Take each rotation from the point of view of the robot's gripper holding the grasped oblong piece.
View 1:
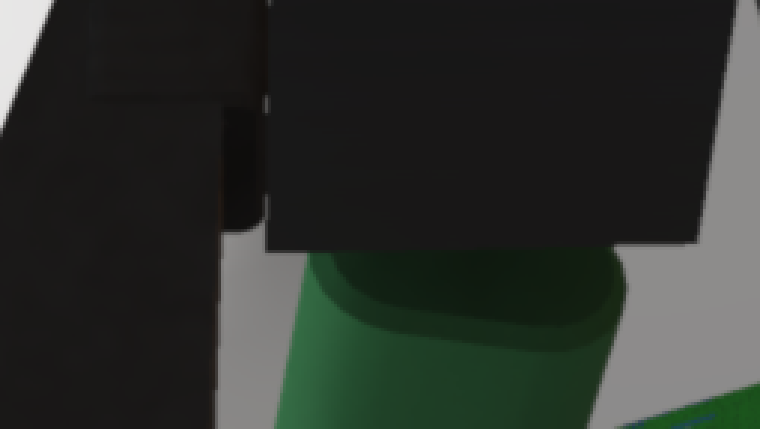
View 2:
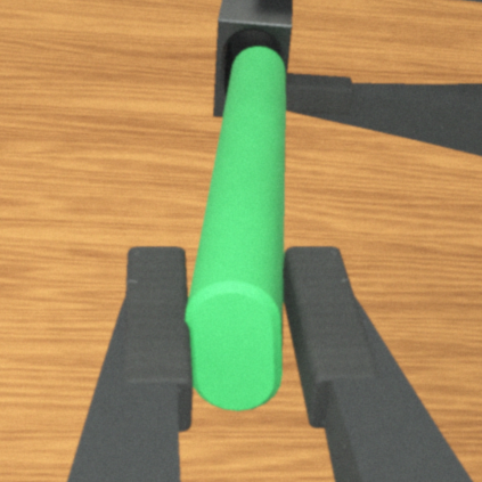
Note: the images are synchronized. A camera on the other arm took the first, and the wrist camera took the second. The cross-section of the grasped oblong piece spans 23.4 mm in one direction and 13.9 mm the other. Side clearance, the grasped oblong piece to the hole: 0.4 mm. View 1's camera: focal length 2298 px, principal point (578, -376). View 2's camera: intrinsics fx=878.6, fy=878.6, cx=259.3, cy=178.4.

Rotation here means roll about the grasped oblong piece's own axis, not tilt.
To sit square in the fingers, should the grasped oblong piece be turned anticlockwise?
No
